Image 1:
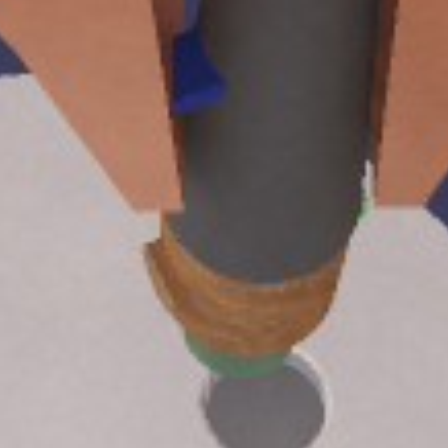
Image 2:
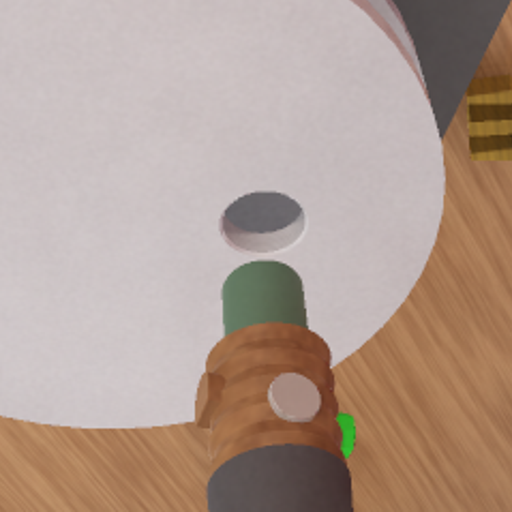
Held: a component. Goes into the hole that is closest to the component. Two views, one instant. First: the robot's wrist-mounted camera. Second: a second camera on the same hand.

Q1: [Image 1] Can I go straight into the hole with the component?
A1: Not yet. Tilt the component's back end 3° to the left, pivoting on its leading end. Shift the component 2.3 mm to the right and 1.4 mm toward the viewer. Then slide it straight in.
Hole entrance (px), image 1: (266, 401)
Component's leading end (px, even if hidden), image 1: (239, 325)
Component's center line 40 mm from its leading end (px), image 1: (284, 39)
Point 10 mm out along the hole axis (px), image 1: (269, 354)
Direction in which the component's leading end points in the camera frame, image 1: [-0.07, 0.25, 0.97]
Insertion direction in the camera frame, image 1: [-0.03, 0.25, 0.97]
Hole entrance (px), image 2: (264, 224)
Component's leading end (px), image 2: (262, 286)
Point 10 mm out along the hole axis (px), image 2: (267, 290)
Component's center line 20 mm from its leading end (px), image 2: (277, 463)
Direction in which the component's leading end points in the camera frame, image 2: [-0.08, -0.56, 0.82]
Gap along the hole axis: 11.8 mm
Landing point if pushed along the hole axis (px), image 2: (258, 207)
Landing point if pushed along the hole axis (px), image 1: (237, 382)
